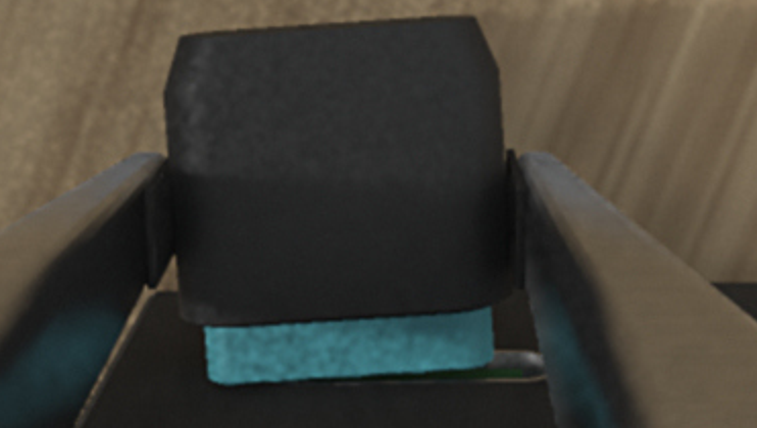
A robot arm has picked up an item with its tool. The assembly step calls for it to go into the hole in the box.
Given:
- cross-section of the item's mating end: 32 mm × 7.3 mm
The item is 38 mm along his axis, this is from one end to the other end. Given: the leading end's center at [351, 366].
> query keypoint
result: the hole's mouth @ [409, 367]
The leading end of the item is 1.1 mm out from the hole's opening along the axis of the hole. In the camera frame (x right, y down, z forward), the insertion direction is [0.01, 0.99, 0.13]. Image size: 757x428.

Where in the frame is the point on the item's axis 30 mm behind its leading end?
[332, 101]

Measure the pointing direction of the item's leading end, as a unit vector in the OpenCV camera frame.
[0.07, 1.00, 0.05]

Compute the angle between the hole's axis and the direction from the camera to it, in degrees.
67°

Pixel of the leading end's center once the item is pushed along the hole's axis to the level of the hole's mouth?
[351, 375]

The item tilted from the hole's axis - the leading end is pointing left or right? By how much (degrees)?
right, 3°

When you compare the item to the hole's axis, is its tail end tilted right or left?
left

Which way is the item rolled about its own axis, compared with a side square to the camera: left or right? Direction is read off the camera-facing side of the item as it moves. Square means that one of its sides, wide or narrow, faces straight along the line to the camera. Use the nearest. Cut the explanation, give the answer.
left

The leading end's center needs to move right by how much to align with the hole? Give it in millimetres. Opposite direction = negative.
6.6

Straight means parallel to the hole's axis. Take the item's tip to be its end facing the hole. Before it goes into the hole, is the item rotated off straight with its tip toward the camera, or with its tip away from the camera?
It's rotated with its tip toward the camera.

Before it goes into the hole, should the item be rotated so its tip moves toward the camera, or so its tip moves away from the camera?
It should be rotated so its tip moves away from the camera.

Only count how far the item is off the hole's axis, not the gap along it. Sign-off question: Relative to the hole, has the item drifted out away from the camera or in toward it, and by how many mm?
In toward the camera, 1.9 mm
